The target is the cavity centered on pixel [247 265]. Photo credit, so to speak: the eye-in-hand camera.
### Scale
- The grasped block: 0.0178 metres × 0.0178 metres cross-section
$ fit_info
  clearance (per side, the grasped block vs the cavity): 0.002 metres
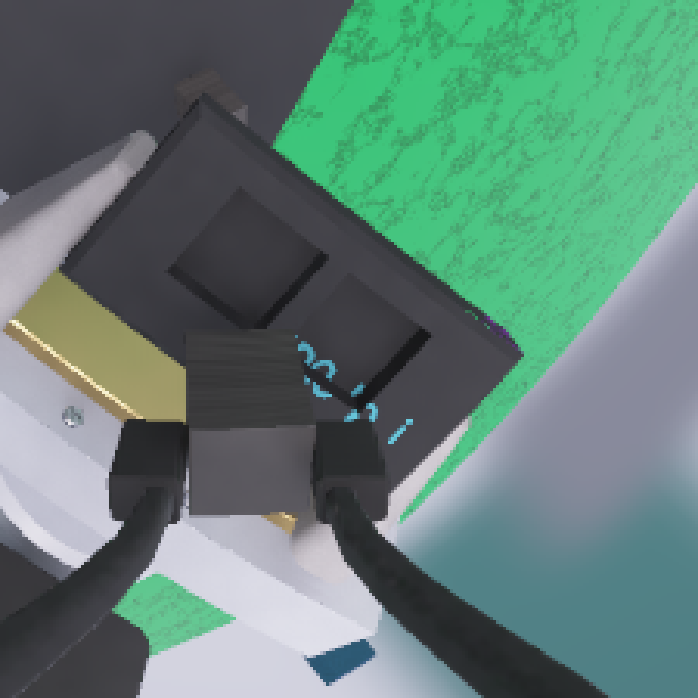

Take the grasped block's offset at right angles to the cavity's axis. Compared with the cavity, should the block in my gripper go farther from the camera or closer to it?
It should go closer to the camera.
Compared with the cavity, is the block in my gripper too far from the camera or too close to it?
It's too far from the camera.
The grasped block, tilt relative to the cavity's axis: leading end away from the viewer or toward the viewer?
Toward
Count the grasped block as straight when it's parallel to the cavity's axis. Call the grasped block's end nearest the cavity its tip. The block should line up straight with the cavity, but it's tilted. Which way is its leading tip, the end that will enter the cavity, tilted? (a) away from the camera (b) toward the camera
b
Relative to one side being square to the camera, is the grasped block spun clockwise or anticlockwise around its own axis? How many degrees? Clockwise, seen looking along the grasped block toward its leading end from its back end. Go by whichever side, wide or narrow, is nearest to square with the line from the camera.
Clockwise, 7 degrees
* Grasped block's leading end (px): [238, 371]
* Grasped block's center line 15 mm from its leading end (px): [245, 426]
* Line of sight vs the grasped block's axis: 36 degrees
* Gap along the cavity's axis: 19 mm
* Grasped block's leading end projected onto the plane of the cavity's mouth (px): [239, 329]
